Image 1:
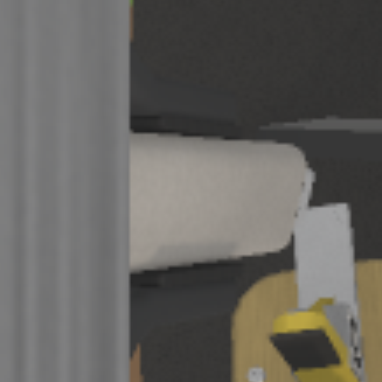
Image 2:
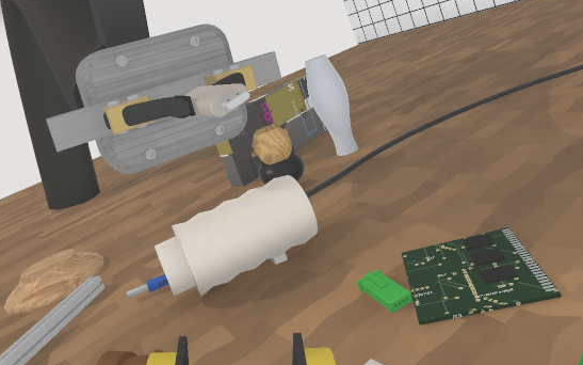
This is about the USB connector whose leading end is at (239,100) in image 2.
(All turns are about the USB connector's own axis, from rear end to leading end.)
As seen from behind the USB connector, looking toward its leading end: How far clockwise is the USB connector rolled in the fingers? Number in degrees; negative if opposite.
15
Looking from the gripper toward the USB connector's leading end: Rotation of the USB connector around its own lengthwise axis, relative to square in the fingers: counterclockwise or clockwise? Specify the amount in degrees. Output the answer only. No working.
15° clockwise
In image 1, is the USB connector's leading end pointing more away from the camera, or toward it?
away
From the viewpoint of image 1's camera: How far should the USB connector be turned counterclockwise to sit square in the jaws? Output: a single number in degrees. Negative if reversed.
15
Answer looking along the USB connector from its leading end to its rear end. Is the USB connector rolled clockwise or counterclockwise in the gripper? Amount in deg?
15° counterclockwise
